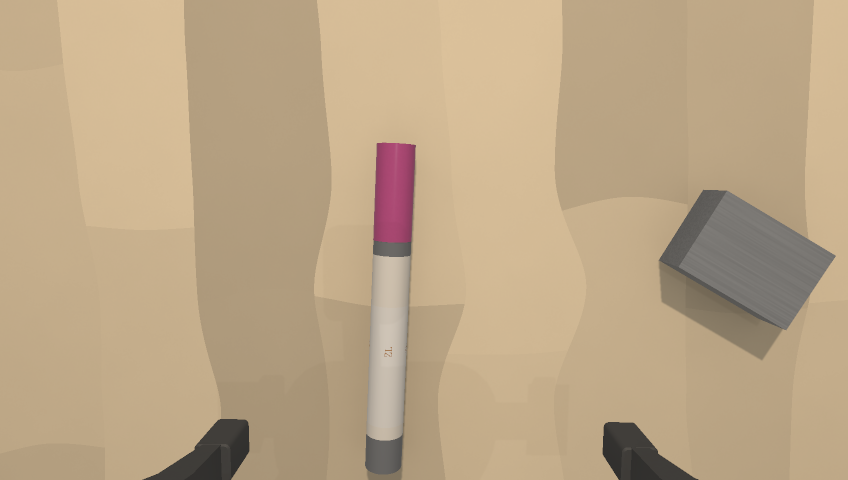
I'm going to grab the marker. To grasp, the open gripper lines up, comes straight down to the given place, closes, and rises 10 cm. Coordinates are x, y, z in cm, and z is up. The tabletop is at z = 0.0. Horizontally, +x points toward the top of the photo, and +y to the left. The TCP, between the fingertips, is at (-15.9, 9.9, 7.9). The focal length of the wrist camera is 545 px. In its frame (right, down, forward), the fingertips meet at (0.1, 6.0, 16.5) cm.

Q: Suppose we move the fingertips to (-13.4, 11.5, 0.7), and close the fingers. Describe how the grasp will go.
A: It's held firmly, and lifts cleanly.

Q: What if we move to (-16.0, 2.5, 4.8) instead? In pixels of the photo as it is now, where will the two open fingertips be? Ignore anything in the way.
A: (480, 398) and (778, 400)

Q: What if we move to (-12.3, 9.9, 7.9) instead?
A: (245, 320) and (606, 322)

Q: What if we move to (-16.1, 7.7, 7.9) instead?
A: (321, 441) and (675, 444)

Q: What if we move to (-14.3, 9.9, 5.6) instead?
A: (270, 359) and (582, 361)

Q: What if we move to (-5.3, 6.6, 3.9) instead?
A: (366, 97) and (668, 99)
